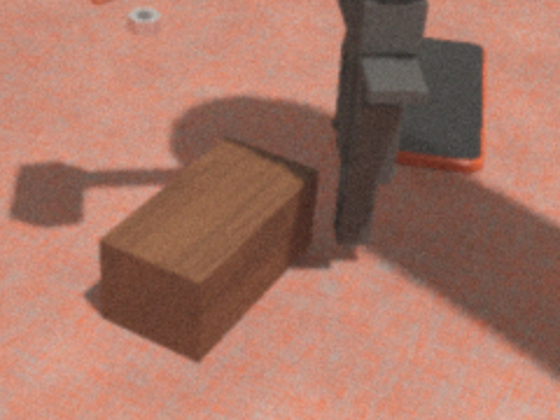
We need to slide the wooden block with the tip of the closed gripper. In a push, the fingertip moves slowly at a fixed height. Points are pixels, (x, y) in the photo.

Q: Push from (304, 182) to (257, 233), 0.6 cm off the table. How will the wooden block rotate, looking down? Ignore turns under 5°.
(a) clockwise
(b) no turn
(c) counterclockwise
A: b
